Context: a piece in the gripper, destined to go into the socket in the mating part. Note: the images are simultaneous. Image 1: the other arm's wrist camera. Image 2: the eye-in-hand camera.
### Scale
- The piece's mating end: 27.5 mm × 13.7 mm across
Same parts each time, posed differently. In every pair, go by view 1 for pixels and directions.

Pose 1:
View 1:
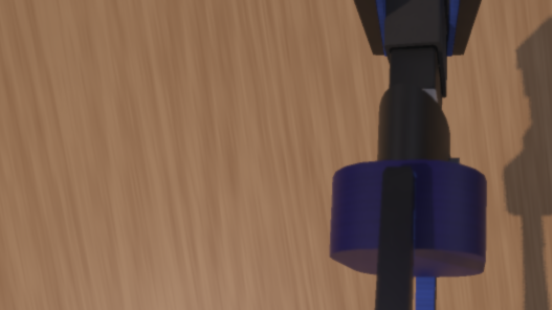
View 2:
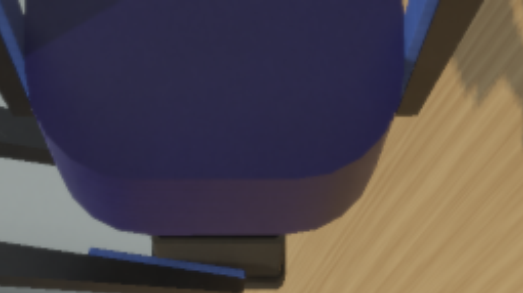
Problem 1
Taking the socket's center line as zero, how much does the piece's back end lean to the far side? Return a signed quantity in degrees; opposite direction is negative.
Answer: 0
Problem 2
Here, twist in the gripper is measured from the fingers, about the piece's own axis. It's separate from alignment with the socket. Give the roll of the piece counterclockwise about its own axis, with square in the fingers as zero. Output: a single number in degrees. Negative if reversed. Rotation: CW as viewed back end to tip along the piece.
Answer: 0
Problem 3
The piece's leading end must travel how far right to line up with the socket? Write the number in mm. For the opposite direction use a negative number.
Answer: 0
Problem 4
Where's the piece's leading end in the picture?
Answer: [418, 74]
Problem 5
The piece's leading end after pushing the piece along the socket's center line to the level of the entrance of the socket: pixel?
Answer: [418, 74]

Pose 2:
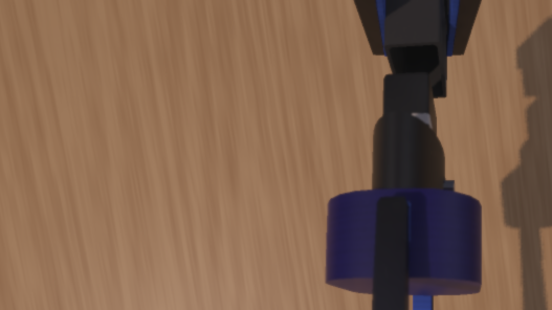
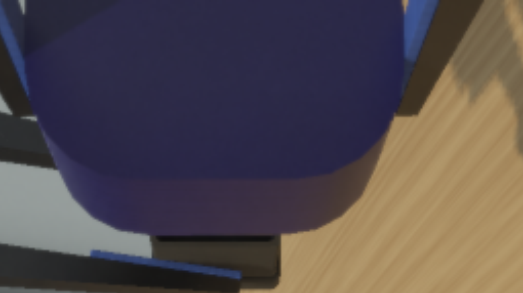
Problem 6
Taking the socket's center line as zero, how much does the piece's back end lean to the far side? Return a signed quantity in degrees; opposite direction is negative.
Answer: 0
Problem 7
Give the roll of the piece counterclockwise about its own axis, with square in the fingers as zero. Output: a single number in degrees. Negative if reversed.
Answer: 0
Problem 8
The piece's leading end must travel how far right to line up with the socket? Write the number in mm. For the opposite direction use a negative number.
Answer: +2
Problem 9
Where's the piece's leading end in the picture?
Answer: [412, 96]
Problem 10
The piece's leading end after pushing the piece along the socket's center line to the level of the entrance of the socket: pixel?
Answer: [412, 75]

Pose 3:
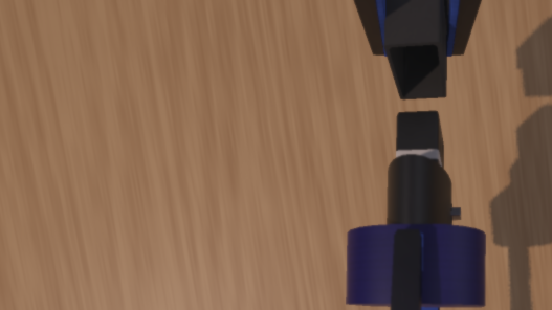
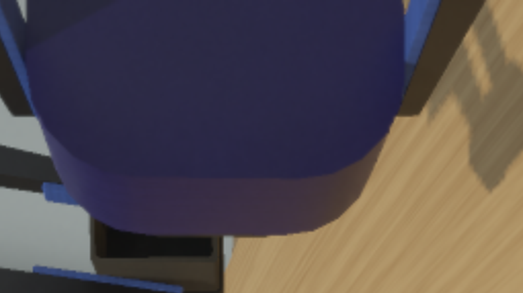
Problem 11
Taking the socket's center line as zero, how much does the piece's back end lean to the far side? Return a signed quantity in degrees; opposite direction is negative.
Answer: +2
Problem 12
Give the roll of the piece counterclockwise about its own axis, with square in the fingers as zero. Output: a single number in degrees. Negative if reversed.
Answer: 0
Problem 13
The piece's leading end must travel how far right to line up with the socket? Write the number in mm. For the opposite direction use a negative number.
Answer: -1
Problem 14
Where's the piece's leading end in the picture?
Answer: [422, 128]
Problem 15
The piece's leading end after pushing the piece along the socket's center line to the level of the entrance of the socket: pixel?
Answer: [422, 97]
